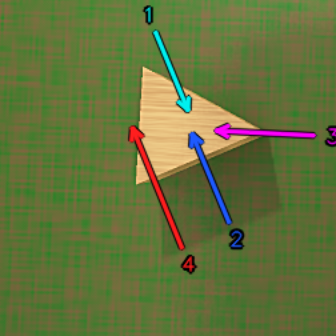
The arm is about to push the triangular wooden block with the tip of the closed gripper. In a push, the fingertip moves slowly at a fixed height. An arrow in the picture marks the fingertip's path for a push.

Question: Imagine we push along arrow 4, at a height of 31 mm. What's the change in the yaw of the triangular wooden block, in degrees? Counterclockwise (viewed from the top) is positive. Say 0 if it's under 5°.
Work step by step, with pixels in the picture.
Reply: The push goes from [181, 247] to [132, 128].
In the picture, it goes mostly up.
The center of mass is at [189, 128].
The push's line passes left of the center of mass.
Pushing up, left of the center of mass, turns it clockwise.
Answer: -50
